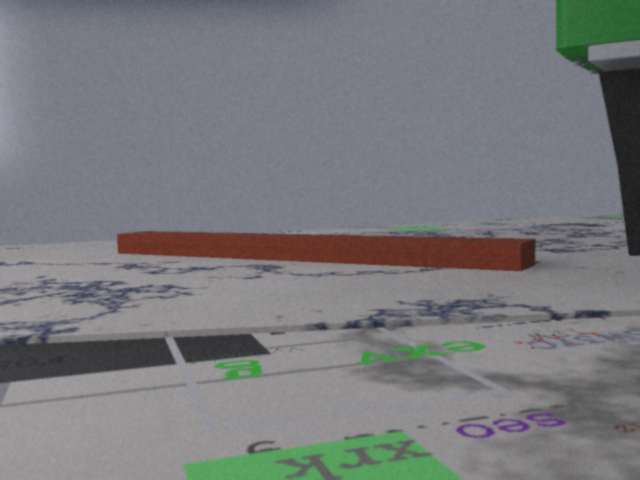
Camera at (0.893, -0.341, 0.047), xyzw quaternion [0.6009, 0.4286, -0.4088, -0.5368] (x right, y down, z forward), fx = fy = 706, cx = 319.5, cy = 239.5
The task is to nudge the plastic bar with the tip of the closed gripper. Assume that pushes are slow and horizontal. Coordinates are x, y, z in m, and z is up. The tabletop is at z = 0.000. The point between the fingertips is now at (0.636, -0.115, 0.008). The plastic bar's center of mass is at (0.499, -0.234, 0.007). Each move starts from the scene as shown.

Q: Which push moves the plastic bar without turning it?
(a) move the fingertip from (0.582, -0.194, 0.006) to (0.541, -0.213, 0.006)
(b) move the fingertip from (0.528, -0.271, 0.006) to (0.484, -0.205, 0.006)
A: (a)
